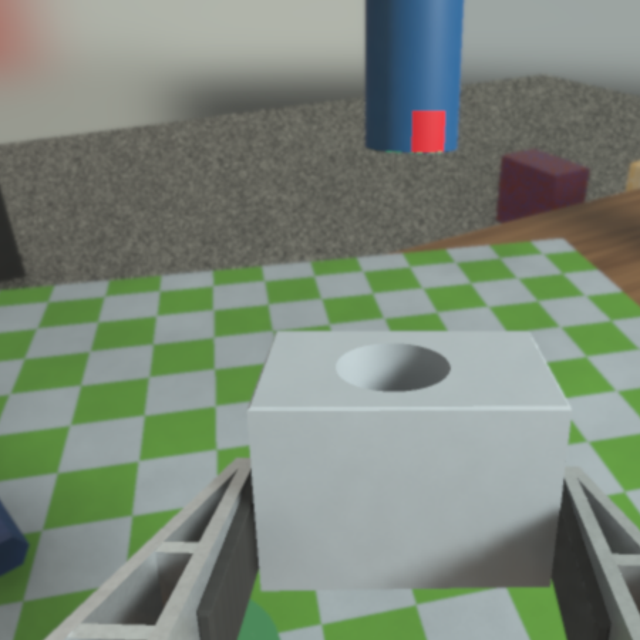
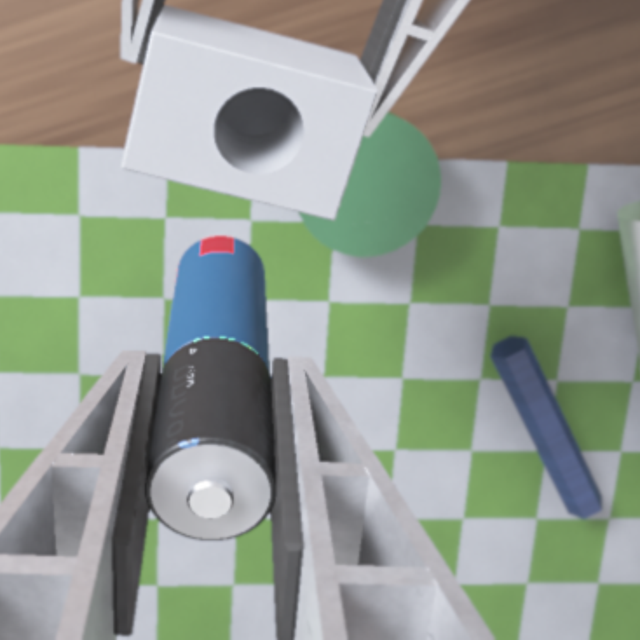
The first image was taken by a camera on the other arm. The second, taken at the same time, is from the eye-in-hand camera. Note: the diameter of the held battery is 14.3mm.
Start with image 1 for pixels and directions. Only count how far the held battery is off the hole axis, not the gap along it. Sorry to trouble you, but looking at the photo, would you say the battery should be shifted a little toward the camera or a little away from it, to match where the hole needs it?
toward

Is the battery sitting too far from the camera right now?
Yes

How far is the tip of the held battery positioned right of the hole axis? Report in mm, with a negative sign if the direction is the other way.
2
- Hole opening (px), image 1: (393, 365)
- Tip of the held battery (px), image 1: (410, 149)
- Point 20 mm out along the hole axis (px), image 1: (394, 234)
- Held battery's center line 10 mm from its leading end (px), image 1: (412, 81)
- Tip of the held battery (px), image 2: (221, 274)
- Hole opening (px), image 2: (258, 131)
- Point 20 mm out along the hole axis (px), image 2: (262, 167)
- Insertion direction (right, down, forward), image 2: [-0.02, -0.38, 0.92]
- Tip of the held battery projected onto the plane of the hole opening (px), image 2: (222, 205)
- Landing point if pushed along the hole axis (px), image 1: (407, 325)

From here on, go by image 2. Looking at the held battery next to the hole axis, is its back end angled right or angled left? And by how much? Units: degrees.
Left, 0.7 deg
